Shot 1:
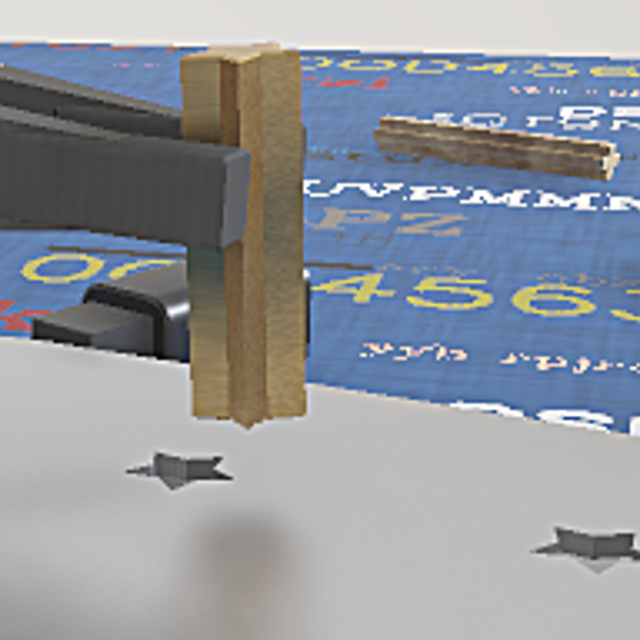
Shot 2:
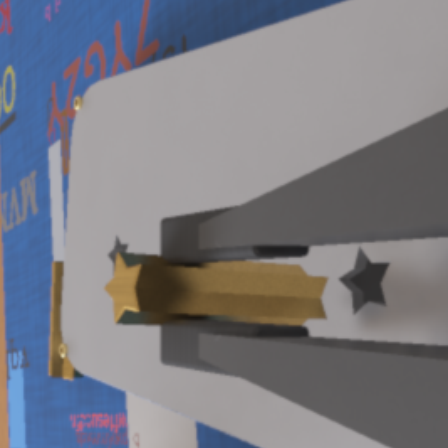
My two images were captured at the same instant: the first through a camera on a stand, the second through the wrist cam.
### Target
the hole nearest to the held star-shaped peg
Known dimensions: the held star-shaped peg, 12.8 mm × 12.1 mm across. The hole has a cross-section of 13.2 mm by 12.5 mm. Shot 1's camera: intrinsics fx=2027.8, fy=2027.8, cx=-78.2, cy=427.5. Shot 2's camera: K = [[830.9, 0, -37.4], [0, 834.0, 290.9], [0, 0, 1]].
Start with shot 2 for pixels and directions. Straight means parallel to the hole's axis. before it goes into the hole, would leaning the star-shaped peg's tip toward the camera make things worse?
no
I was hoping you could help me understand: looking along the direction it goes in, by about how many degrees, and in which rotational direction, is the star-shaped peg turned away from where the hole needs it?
5° counterclockwise
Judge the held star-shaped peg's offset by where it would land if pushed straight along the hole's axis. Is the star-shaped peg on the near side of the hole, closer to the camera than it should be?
No
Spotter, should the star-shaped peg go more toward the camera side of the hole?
Yes
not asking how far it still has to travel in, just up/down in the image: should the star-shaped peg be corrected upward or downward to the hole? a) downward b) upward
b
